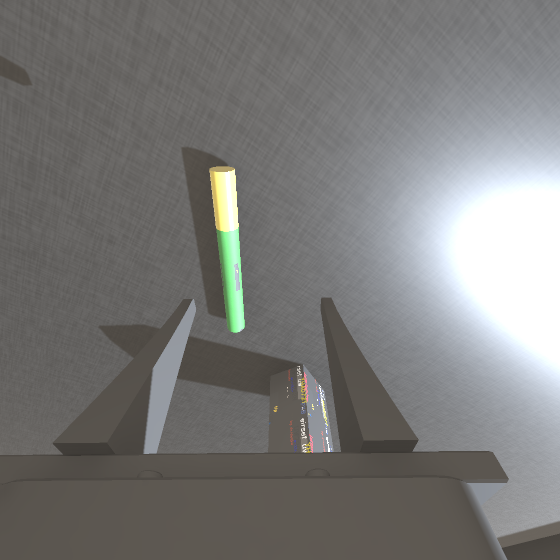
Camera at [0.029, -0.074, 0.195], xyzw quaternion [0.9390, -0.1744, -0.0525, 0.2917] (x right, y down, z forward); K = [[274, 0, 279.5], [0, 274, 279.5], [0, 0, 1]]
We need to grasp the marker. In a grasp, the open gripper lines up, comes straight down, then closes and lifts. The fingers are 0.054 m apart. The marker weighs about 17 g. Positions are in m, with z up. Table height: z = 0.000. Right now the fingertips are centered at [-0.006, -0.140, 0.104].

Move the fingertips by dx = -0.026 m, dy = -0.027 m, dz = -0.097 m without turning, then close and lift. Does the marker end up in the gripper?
Yes.

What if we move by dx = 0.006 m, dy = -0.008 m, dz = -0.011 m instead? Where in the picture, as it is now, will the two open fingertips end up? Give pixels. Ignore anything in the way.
[221, 297] and [335, 295]

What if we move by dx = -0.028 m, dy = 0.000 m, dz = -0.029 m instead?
[163, 283] and [263, 282]
